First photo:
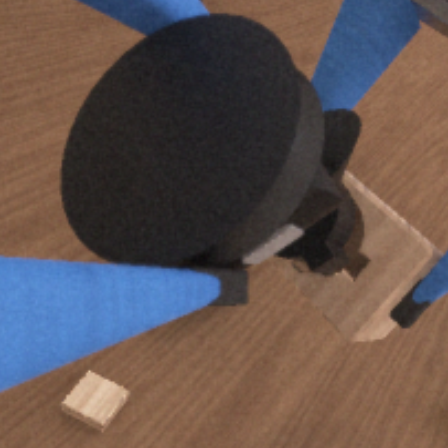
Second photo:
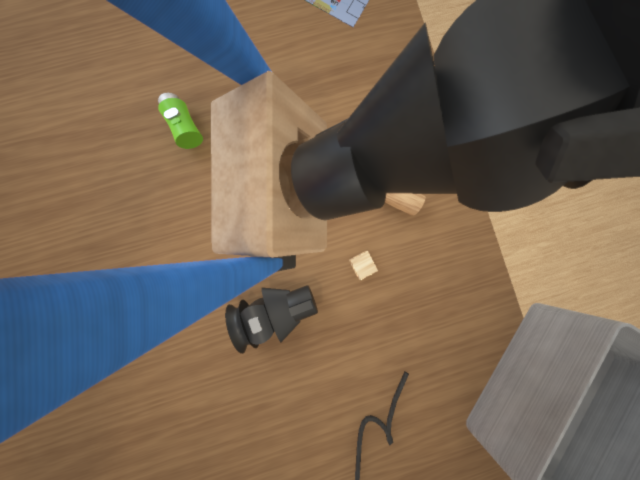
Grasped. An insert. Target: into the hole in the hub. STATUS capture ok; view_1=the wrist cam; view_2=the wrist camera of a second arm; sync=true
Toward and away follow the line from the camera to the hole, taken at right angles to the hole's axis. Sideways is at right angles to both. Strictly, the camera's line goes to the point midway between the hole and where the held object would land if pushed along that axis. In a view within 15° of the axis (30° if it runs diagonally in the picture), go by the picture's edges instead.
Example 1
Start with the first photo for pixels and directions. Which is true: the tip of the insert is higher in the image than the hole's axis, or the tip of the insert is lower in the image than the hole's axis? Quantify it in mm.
3.5 mm higher
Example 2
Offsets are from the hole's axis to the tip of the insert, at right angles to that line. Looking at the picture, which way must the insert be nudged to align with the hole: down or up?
Down
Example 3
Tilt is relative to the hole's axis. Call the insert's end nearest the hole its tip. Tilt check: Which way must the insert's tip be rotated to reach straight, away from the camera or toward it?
The tip must be rotated 9° toward the camera.
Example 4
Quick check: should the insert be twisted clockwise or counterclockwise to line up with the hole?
counterclockwise
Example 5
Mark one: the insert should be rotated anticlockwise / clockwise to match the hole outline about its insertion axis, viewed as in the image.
anticlockwise
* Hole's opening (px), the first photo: (321, 232)
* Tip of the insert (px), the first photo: (312, 217)
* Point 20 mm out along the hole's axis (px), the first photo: (293, 221)
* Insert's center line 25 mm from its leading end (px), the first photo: (285, 203)
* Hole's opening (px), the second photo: (304, 181)
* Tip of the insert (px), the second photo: (315, 183)
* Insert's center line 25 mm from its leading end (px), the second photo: (378, 161)
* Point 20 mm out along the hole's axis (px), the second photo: (348, 174)
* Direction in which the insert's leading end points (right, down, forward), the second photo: [-0.81, 0.13, 0.57]
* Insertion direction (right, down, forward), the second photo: [-0.86, -0.01, 0.51]
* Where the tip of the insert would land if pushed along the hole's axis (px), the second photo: (300, 185)
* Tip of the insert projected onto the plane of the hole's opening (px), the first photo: (321, 221)
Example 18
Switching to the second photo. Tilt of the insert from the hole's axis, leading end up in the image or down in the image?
Down
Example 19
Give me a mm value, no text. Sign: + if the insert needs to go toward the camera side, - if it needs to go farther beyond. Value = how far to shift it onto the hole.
-3.4
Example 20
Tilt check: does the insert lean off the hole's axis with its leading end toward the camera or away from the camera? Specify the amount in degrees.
1° away
